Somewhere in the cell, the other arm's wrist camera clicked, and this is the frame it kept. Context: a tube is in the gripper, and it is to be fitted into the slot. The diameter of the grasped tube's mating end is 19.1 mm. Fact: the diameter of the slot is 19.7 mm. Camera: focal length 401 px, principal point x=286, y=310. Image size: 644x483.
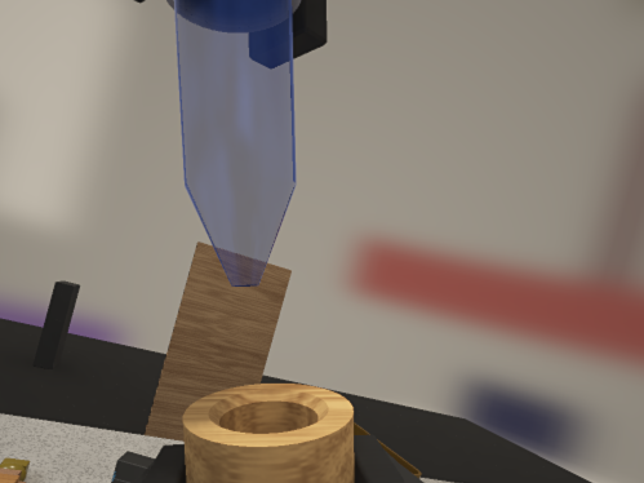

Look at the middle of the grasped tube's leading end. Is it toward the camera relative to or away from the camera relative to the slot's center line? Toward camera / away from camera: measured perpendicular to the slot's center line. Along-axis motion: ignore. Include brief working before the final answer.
Tip at x=245, y=285, slot at x=268, y=408
Gap along the axis ≈ 24.8 mm
Pushed straight in, it lands at x=250, y=419
Its miss has a component of 10.1 px toward the camera
Scale that way ≈ 1.94 px/mm
Offset = 10.1 / 1.94 = 5.2 mm
Answer: Toward
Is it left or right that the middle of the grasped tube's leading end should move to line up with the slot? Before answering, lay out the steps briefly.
Tip at x=245, y=285, slot at x=268, y=408
Gap along the axis ≈ 24.8 mm
Pushed straight in, it lands at x=250, y=419
Its miss has a component of 18.5 px left
Scale that way ≈ 5.21 px/mm
Offset = 18.5 / 5.21 = 3.6 mm
Answer: Right
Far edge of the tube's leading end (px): x=245, y=285
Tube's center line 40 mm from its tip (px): x=235, y=45
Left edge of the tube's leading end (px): x=231, y=286
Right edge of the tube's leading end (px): x=258, y=285
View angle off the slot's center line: 69°
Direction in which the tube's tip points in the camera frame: [0.03, 0.99, 0.12]
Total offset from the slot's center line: 6.3 mm
